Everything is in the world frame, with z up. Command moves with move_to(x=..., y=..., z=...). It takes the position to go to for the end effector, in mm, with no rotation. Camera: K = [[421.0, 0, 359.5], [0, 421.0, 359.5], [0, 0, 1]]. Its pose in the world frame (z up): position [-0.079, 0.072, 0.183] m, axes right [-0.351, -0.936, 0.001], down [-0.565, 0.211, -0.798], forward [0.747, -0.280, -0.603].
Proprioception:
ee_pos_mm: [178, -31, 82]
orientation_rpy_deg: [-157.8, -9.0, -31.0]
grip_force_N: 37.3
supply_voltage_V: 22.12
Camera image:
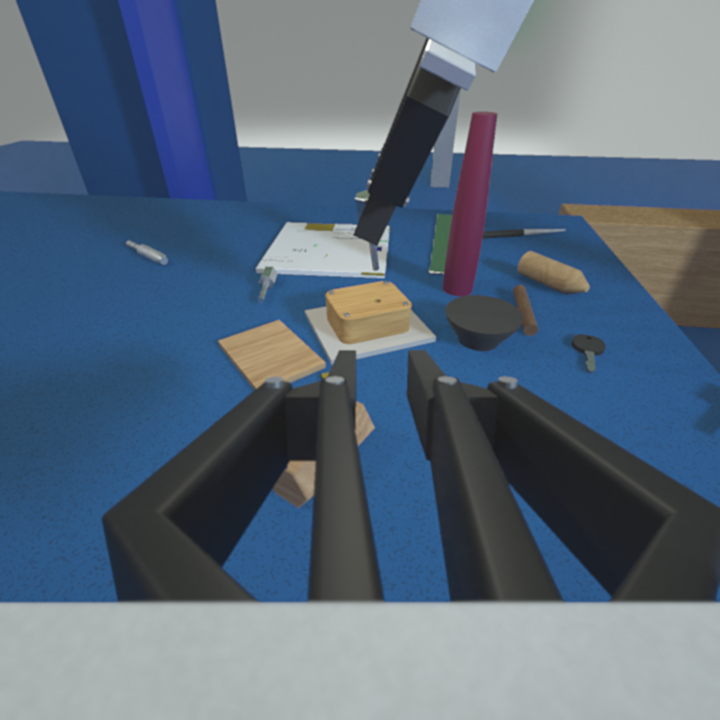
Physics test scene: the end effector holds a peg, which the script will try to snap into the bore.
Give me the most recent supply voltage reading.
22.12 V
